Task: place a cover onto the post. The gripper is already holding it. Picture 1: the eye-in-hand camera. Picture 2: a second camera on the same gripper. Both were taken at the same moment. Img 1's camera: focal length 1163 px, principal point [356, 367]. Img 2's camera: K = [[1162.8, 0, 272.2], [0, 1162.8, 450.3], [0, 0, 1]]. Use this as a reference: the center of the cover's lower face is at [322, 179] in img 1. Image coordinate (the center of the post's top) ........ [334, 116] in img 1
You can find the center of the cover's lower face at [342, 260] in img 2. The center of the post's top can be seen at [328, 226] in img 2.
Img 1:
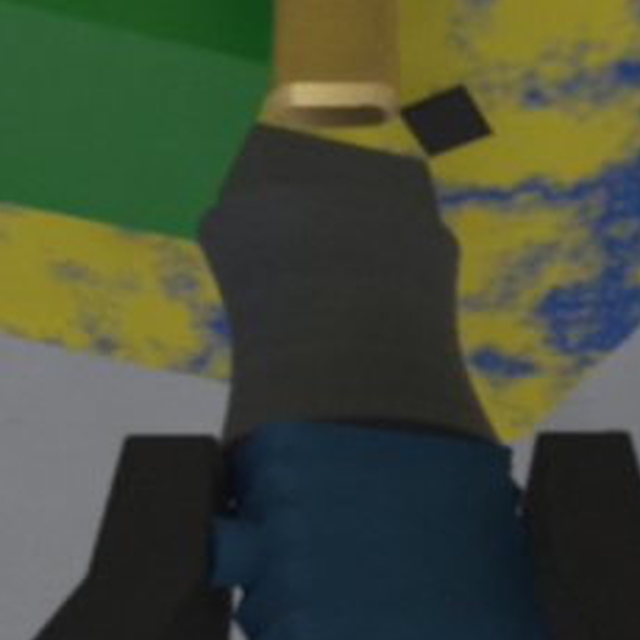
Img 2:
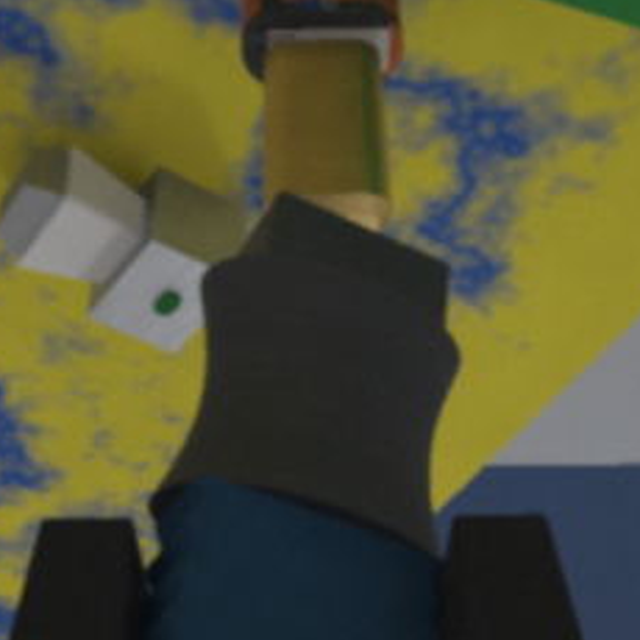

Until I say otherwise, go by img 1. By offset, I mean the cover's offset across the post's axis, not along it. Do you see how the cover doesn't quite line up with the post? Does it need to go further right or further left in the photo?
It needs to go further right.

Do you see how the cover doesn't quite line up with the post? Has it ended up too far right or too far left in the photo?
It's ended up too far left.

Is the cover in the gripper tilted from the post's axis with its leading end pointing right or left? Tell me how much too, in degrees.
left, 8°

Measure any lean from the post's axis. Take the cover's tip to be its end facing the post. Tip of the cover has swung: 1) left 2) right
1

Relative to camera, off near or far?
Far

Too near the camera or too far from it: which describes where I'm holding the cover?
Too far from it.

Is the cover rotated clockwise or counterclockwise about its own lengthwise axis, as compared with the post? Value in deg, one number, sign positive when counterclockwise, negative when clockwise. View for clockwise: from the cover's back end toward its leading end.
-26

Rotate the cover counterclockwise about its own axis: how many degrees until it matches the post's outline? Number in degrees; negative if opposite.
26

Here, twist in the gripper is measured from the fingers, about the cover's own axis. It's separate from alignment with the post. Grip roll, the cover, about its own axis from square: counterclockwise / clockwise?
clockwise
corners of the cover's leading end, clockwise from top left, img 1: [253, 118], [431, 159], [382, 231], [213, 198]
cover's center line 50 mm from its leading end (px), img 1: [377, 517]
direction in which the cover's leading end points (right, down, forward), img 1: [-0.14, -0.83, 0.55]
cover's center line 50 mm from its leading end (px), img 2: [293, 597]
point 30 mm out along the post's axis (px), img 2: [334, 401]
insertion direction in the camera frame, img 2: [0.00, -0.83, 0.56]
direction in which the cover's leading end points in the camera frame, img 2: [0.14, -0.82, 0.55]
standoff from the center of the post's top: 8.9 mm
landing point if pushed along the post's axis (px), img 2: [339, 212]
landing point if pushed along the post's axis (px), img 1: [323, 130]
